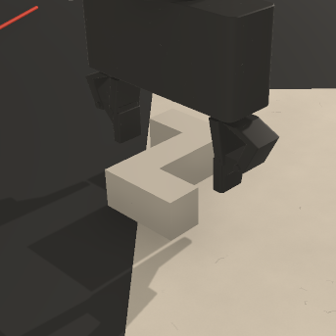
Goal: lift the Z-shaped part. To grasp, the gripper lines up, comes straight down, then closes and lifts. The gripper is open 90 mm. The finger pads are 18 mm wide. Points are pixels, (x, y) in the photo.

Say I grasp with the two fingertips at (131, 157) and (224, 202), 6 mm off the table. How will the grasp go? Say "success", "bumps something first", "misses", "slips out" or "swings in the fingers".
success
